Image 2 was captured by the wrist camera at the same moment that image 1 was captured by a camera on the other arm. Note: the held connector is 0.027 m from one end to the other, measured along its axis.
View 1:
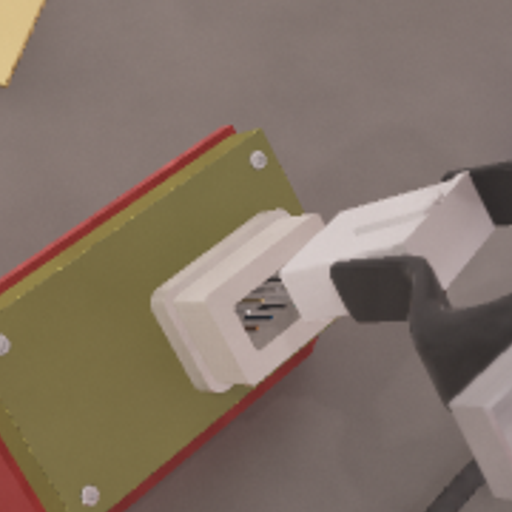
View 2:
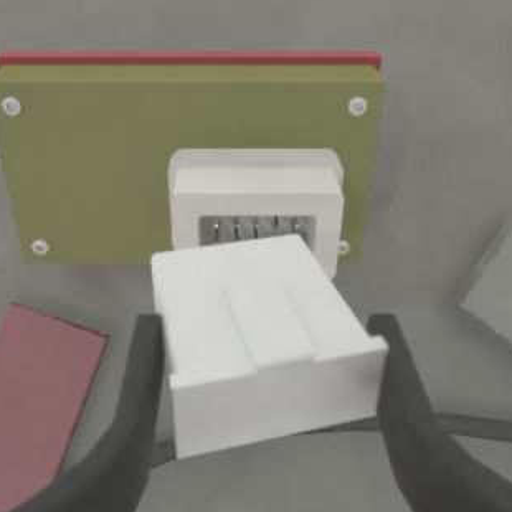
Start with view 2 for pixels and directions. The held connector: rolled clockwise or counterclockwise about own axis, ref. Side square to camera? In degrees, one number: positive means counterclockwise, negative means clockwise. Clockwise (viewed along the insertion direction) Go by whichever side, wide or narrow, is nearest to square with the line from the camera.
-18
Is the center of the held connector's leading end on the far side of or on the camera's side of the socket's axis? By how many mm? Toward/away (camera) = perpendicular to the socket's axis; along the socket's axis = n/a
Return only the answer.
Camera's side, 10 mm
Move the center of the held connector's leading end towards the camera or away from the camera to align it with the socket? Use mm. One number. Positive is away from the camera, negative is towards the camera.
10
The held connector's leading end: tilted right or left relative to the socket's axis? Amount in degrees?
Left, 14°
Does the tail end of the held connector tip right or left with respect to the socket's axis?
Right
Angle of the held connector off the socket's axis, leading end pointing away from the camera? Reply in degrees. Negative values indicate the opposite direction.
0
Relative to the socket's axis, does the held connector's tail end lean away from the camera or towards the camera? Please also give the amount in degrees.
0°
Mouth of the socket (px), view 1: (285, 297)
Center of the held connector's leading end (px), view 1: (323, 266)
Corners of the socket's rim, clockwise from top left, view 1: (232, 306), (312, 244), (335, 289), (257, 353)
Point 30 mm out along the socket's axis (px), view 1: (386, 293)
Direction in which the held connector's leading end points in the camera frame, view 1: [-0.63, 0.18, 0.76]
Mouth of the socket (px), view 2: (256, 238)
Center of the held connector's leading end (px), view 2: (227, 271)
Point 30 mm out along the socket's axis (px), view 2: (264, 340)
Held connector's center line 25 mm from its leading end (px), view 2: (277, 388)
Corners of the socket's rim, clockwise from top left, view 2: (197, 215), (317, 215), (313, 260), (199, 260)
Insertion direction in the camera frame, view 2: [0.00, -0.48, 0.88]
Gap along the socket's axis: 25 mm
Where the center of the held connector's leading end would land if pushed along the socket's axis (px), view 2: (228, 197)
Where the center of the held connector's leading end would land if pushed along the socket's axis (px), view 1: (244, 272)
